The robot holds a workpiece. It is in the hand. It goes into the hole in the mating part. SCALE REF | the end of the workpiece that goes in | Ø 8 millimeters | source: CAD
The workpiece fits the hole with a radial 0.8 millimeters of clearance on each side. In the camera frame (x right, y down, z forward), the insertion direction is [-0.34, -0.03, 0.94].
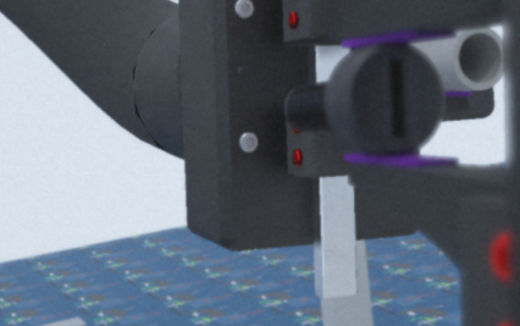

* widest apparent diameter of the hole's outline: 51 px
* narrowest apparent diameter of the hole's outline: 43 px
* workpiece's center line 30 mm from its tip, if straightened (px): x=394, y=107

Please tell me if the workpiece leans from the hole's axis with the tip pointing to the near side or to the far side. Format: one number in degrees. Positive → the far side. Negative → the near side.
0.6

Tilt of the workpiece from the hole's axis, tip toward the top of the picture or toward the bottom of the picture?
down
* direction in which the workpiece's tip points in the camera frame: [-0.32, 0.01, 0.95]
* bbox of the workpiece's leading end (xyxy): [284, 85, 327, 132]

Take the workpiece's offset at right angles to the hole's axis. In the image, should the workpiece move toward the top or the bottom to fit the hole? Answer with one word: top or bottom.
top

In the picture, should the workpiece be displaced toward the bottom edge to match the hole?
No
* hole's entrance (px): x=480, y=57
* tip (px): x=305, y=108
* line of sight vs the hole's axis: 34.3°
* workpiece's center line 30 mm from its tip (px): x=392, y=99
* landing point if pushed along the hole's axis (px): x=284, y=109

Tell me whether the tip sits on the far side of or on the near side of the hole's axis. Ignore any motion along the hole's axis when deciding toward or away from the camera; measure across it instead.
near side

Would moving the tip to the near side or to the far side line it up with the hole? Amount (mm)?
far side, 40.4 mm

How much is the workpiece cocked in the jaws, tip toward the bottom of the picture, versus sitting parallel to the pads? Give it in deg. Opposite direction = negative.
2.1
